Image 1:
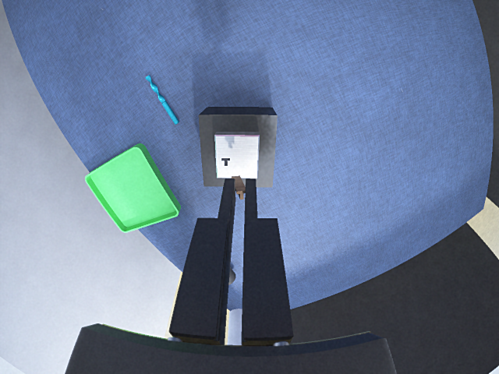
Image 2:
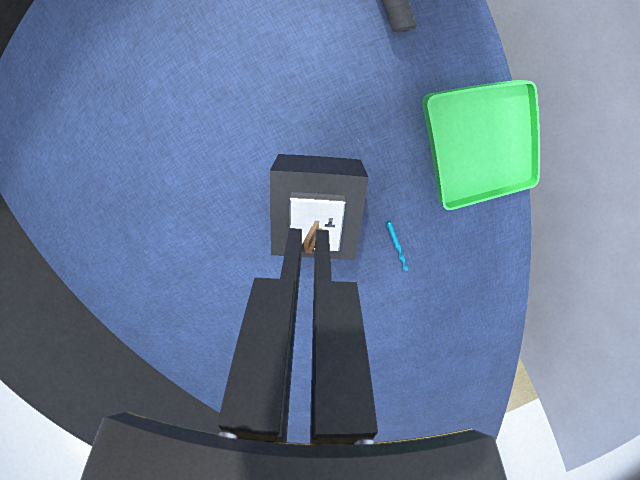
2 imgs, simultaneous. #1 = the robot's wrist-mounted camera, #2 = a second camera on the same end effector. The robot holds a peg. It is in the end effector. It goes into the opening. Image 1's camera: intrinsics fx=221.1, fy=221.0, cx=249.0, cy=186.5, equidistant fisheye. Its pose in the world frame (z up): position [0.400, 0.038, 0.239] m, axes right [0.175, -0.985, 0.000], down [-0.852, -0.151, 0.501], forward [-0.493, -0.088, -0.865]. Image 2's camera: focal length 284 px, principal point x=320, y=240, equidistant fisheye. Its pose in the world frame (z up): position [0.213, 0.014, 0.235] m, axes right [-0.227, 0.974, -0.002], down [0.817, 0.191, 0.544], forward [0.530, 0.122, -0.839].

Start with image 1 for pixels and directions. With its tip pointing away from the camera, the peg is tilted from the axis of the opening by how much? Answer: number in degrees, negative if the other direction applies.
3

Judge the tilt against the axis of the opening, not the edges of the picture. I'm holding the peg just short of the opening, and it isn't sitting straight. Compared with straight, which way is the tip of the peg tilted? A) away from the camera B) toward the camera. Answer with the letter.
A

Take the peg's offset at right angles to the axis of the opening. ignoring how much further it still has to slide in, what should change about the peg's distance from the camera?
make it closer
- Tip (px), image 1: x=235, y=179
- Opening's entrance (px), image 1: x=225, y=162
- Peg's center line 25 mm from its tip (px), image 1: x=241, y=194
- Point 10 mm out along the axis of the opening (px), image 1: x=224, y=166
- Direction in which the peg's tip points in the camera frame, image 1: [-0.23, -0.48, 0.85]
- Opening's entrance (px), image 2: x=330, y=222
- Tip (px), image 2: x=317, y=225
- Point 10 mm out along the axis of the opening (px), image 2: x=330, y=229
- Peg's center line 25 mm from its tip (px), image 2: x=307, y=245
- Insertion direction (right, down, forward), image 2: [0.00, -0.54, 0.84]
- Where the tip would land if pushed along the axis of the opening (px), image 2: x=317, y=212
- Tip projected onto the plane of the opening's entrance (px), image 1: x=236, y=170

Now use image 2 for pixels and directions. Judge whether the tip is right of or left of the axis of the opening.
Left
